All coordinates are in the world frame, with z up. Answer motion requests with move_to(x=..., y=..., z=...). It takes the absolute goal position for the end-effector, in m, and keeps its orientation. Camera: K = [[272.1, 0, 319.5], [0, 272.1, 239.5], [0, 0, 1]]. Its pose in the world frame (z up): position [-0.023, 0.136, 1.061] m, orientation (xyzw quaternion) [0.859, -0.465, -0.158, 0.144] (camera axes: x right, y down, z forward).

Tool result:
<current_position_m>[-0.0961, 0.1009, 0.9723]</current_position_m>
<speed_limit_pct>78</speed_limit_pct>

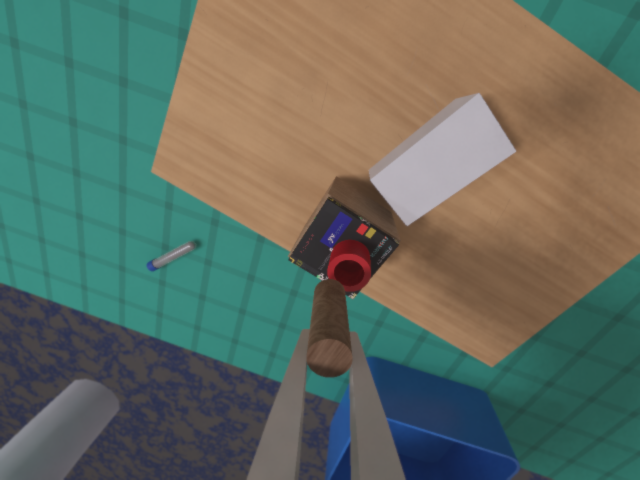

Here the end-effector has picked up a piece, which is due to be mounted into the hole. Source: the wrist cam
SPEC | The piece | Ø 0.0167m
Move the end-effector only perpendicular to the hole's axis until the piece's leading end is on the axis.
move_to(x=-0.0861, y=0.0958, z=0.9723)
